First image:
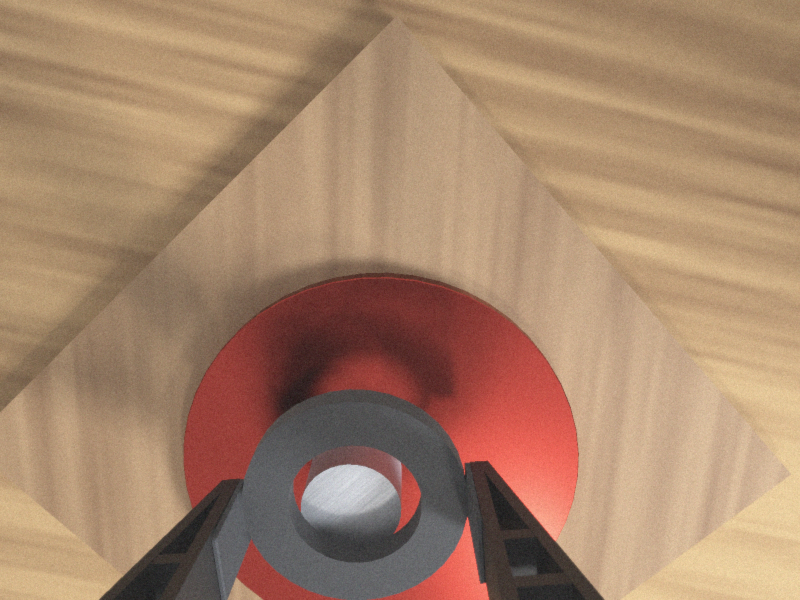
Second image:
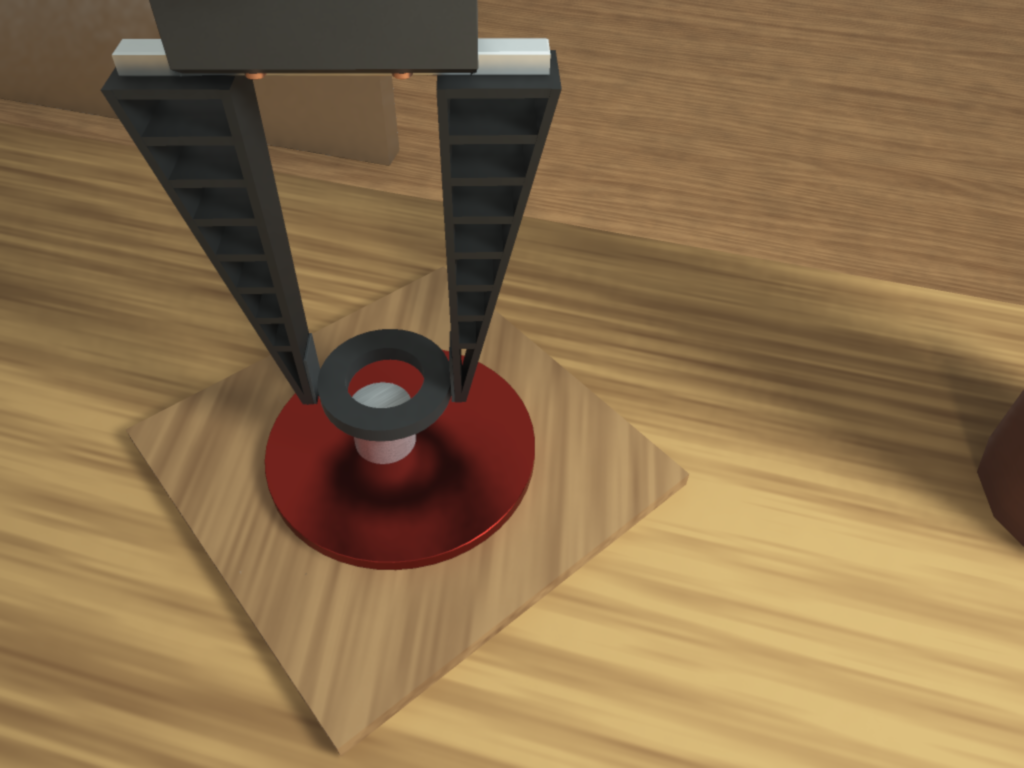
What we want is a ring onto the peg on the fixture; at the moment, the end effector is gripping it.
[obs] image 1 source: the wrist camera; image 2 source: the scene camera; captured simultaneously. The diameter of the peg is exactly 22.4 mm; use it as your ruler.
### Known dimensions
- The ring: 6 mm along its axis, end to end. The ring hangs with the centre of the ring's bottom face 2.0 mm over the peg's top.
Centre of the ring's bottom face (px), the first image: [357, 488]
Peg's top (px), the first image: [350, 510]
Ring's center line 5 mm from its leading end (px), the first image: [355, 501]
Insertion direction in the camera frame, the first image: [0.00, -0.24, 0.97]
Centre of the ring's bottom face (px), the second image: [386, 388]
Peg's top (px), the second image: [379, 406]
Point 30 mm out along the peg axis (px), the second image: [369, 347]
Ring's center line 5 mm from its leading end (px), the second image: [385, 379]
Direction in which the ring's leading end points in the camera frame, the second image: [-0.01, 0.64, 0.77]
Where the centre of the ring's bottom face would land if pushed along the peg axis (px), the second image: [387, 392]
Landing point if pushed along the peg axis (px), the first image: [357, 483]
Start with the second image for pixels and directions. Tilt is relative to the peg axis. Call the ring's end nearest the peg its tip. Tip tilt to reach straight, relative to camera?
2° toward the camera.
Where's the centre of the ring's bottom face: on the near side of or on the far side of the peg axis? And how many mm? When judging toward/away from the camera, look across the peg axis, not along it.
Far side, 5.9 mm
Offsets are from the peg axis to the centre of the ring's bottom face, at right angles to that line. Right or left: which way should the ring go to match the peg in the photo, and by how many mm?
Left, 3.4 mm
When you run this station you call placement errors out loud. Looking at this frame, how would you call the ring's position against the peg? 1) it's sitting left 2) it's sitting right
2
